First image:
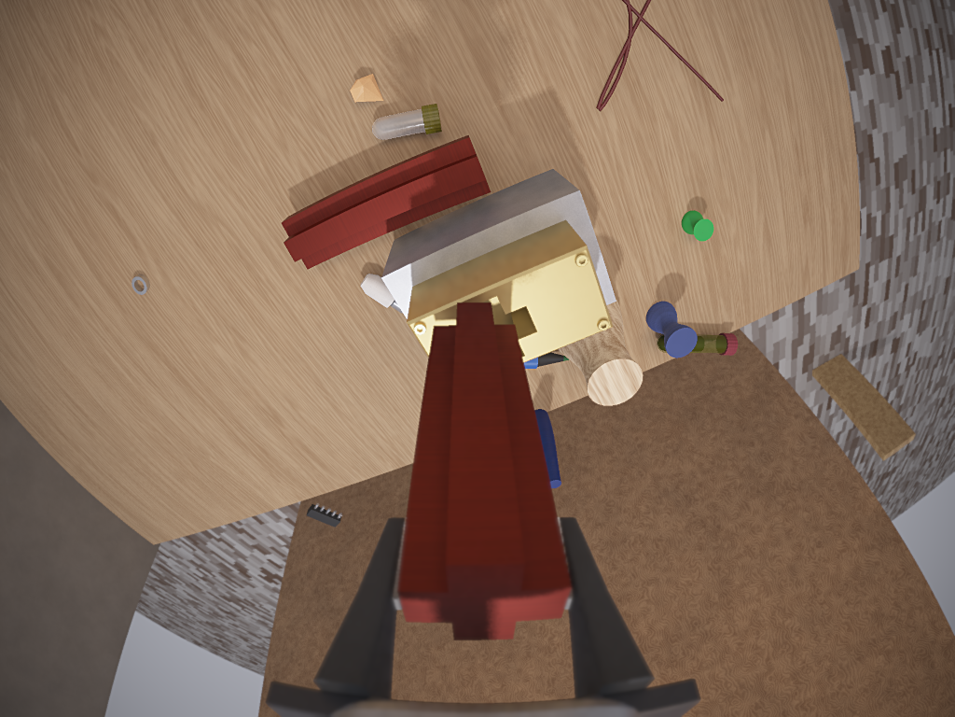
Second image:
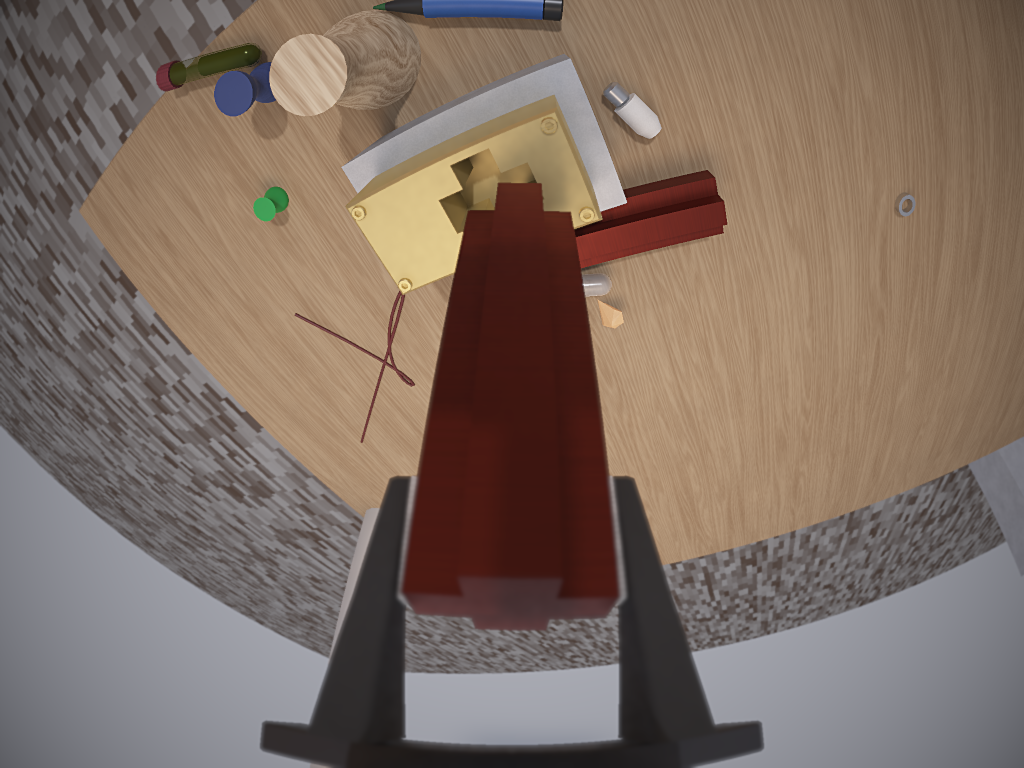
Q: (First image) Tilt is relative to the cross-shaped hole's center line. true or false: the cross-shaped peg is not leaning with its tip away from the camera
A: false
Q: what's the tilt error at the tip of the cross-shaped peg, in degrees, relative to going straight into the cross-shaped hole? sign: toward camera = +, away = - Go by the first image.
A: -5.8°
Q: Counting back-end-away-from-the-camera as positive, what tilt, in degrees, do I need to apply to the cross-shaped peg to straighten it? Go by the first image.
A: 5.8 degrees
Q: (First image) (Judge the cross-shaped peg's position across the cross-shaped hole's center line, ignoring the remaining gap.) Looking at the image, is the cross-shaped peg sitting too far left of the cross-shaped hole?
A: Yes
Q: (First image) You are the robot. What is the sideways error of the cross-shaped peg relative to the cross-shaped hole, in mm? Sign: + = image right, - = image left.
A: -11.8 mm
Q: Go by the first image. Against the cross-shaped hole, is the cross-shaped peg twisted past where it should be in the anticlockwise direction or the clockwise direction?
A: clockwise
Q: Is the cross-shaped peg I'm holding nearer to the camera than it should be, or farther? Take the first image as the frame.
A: It's nearer than it should be.
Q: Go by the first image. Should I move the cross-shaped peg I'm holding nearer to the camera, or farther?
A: I should move it farther.
